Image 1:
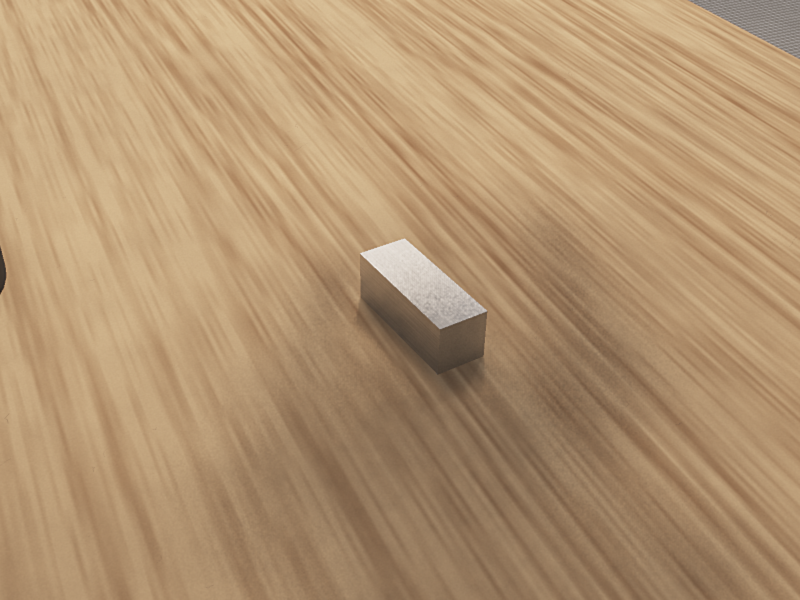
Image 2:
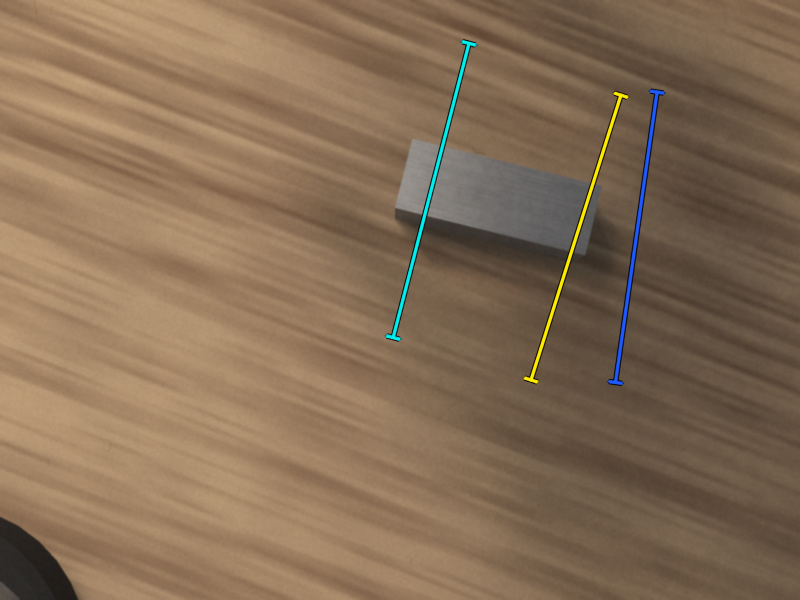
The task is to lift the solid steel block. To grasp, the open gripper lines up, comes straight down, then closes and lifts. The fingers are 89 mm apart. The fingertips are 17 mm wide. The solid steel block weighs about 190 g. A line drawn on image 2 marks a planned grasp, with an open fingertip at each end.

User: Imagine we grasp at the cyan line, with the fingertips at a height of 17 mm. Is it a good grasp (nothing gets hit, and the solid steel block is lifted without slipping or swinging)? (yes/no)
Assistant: yes
